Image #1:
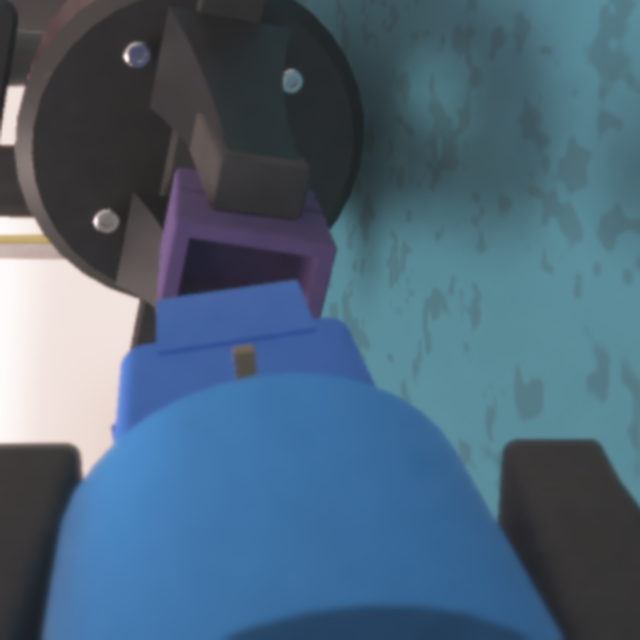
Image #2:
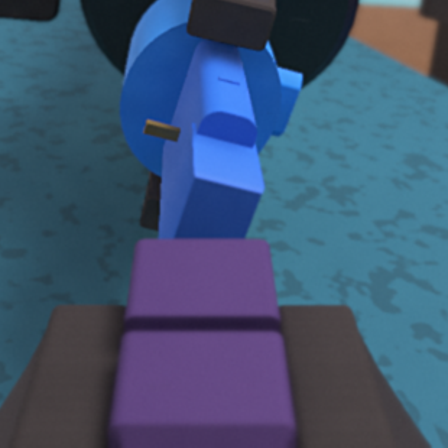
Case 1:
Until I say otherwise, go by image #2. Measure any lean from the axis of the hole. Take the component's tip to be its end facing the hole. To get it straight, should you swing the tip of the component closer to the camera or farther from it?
farther

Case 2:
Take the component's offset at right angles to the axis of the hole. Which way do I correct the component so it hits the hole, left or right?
left

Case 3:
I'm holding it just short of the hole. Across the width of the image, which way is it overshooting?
To the right.

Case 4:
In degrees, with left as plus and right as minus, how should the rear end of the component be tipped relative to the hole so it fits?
-1.8°

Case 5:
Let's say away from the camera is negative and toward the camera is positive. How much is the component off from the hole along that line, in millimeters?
+2.5 mm

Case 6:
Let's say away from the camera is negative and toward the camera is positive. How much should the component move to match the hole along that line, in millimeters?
-2.5 mm

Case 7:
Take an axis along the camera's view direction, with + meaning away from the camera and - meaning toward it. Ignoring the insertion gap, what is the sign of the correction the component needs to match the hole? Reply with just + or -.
+
